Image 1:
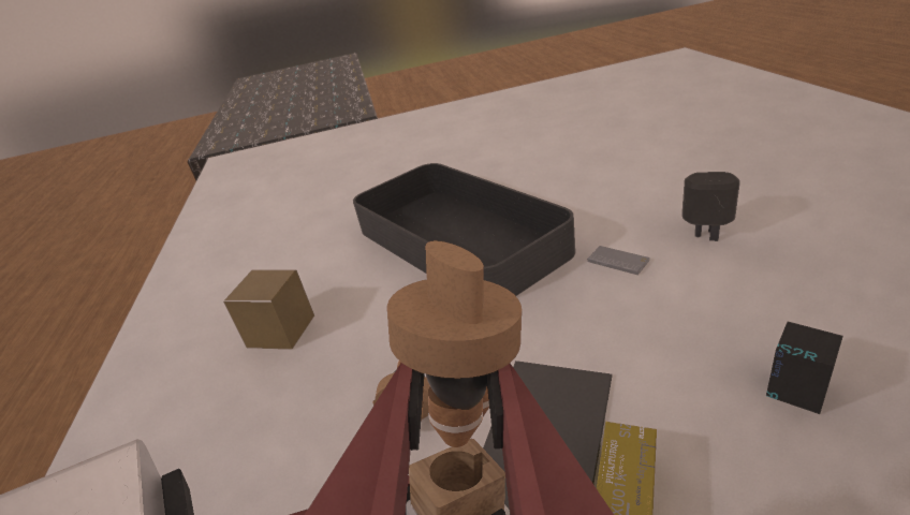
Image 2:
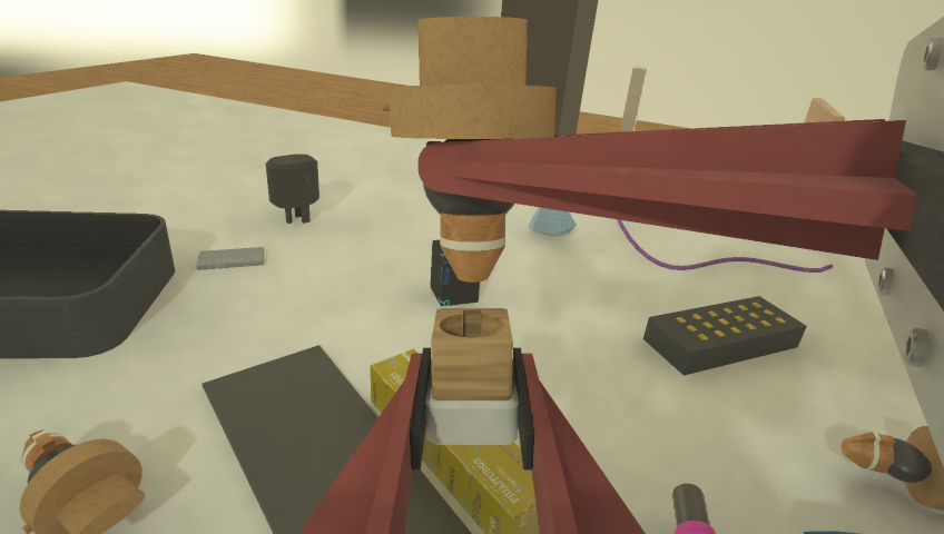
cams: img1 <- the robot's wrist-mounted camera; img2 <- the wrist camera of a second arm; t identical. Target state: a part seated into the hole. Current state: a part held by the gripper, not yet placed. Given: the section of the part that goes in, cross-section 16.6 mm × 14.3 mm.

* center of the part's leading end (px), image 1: [456, 438]
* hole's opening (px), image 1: [456, 470]
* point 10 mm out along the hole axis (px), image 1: [455, 441]
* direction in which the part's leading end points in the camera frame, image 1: [0.01, 0.93, 0.38]
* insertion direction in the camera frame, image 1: [0.02, 0.93, 0.38]
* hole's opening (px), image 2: [472, 324]
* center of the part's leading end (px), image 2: [472, 277]
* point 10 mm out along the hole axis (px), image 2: [472, 283]
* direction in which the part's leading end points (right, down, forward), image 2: [0.00, 0.96, 0.27]
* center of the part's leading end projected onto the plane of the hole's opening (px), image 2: [472, 324]
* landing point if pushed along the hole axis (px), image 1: [456, 470]
